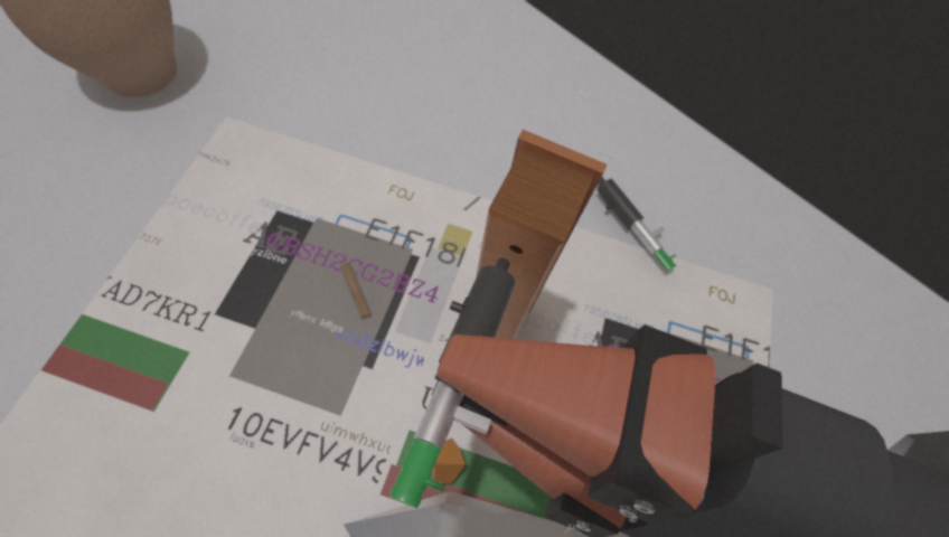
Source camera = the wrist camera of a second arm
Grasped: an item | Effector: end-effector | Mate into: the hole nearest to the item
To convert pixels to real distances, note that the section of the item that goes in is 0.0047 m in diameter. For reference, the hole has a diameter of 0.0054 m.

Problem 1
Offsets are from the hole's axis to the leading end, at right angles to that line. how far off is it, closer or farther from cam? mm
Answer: closer, 3.2 mm
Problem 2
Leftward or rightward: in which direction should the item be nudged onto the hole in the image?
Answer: Rightward
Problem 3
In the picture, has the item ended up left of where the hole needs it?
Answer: Yes
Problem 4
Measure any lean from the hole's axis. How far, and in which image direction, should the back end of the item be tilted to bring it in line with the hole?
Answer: 3.2° to the left
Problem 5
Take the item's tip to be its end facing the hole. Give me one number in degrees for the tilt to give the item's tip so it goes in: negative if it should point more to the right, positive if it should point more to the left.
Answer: -3.2°
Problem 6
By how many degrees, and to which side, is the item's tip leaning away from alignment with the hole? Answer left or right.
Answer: 3.2 degrees, left
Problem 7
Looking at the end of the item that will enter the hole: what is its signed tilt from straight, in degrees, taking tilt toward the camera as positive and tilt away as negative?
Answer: -9.9°
